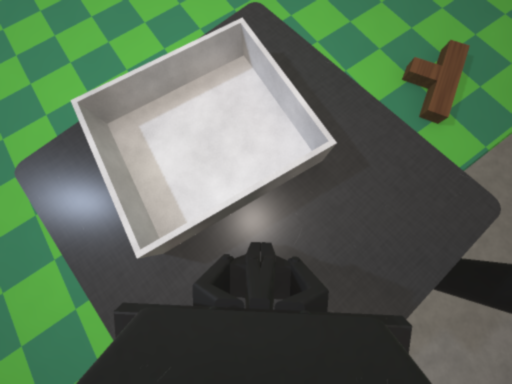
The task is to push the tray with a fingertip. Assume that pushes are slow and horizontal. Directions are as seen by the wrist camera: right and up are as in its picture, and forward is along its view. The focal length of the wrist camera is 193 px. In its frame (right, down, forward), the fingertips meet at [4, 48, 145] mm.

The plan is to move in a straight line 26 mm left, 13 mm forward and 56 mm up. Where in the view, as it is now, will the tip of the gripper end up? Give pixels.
[229, 181]

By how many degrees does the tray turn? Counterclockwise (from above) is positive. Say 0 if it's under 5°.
0

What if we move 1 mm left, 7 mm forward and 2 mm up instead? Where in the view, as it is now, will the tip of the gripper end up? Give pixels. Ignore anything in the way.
[258, 248]

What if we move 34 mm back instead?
[262, 274]
